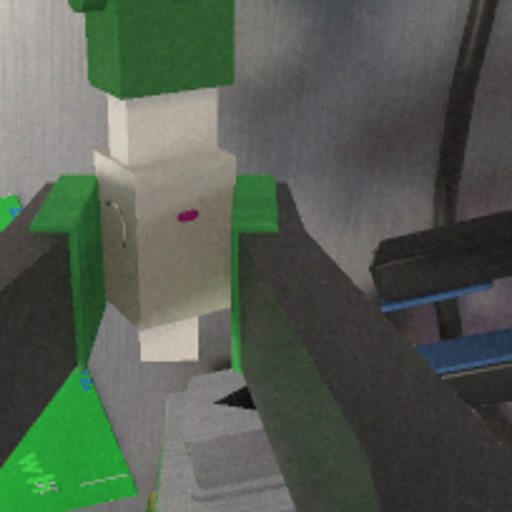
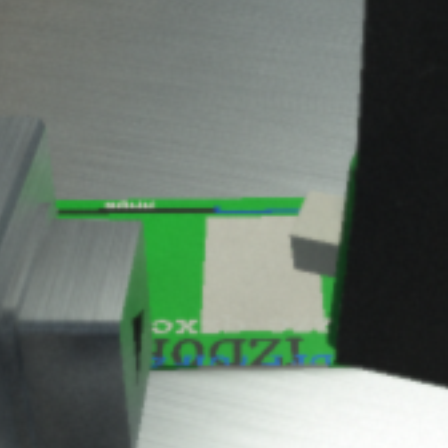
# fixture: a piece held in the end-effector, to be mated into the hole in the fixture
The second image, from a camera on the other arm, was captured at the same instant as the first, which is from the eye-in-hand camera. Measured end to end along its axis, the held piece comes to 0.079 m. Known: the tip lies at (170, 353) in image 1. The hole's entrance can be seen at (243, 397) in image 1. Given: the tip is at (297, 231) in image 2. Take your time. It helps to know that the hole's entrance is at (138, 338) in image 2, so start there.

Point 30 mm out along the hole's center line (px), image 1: (204, 263)
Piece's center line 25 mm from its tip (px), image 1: (166, 221)
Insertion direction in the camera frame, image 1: [0.23, 0.89, 0.40]
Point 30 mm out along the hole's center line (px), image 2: (385, 342)
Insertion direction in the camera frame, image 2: [-1.00, -0.01, 0.04]
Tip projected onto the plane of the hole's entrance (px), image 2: (140, 230)
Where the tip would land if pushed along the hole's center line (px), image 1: (197, 439)

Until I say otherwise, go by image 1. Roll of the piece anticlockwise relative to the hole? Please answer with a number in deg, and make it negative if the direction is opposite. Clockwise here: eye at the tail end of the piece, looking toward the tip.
32

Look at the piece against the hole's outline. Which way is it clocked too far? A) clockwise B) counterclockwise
B

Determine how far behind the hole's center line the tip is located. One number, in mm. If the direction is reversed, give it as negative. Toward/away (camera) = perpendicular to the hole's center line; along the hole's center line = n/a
-8

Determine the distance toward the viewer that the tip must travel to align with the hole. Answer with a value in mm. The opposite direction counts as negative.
-8

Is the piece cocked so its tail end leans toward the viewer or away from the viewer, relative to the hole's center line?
Away

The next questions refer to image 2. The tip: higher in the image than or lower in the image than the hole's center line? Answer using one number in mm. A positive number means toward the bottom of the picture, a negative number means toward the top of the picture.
-13
